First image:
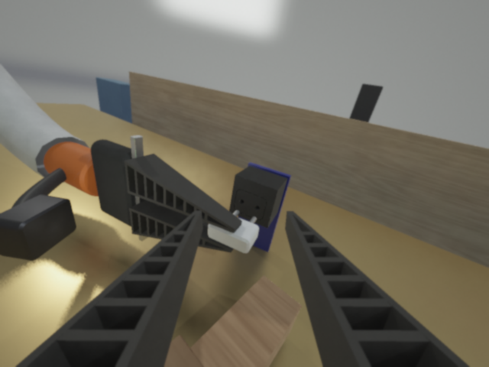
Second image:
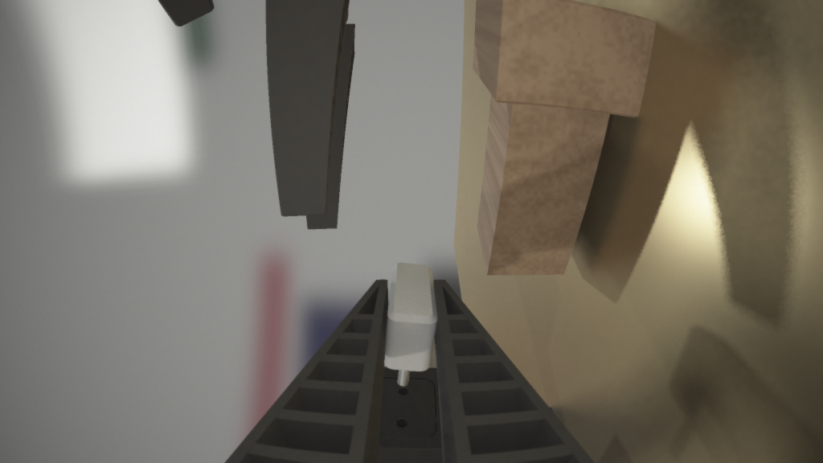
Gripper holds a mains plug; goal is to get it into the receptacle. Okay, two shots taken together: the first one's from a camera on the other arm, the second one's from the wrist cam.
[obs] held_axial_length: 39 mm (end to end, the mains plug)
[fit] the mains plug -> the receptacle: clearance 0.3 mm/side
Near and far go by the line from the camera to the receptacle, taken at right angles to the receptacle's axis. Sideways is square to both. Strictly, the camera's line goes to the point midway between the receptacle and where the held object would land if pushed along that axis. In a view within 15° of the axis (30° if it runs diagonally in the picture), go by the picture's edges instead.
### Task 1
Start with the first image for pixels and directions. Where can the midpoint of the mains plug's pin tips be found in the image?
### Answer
[246, 214]
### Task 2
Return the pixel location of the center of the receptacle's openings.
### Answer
[249, 204]
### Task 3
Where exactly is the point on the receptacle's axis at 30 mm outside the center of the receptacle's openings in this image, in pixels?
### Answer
[237, 217]
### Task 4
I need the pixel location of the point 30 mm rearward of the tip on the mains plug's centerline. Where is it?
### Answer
[231, 233]
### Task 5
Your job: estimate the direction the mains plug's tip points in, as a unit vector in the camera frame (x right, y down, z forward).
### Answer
[0.42, -0.41, 0.81]
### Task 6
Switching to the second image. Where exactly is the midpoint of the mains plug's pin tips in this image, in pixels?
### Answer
[403, 367]
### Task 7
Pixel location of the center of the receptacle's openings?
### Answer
[402, 406]
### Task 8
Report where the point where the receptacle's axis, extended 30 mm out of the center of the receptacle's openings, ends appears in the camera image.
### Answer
[401, 356]
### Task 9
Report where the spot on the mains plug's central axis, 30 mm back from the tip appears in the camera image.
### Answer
[410, 307]
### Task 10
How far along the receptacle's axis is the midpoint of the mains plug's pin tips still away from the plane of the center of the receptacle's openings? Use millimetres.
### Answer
20 mm
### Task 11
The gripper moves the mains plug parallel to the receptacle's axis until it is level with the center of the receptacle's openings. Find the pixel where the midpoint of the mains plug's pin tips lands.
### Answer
[403, 398]
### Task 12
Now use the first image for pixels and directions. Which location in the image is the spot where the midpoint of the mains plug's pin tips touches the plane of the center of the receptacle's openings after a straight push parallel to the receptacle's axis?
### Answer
[253, 206]
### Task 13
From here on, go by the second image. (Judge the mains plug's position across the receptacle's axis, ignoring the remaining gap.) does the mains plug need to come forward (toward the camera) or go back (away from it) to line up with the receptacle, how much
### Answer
forward, 5 mm
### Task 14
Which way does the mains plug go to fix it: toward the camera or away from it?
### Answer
Toward the camera, 5 mm.
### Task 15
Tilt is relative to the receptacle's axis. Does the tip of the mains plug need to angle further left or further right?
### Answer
Further right
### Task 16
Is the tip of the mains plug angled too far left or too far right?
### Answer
Too far left
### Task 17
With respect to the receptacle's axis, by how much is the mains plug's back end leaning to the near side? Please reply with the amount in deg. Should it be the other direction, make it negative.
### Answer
-1
